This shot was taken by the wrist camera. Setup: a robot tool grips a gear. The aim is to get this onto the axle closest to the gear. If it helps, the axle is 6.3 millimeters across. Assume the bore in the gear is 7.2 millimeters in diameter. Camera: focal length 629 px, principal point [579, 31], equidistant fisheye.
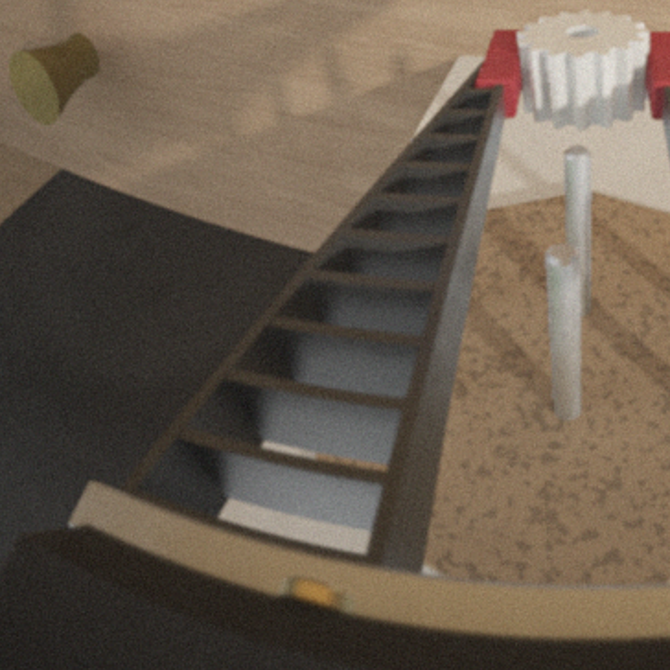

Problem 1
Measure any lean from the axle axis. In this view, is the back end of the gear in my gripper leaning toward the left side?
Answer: Yes
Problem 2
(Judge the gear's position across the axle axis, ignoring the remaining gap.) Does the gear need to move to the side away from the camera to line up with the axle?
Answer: No
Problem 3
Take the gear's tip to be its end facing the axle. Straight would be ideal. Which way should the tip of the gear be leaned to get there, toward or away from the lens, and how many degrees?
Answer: Away from the lens, 2°
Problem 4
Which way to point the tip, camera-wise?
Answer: Away from the camera.
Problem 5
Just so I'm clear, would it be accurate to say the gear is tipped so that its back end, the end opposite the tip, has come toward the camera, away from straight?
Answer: No
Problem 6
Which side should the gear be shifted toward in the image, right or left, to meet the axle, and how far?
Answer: Left, 1.8 mm
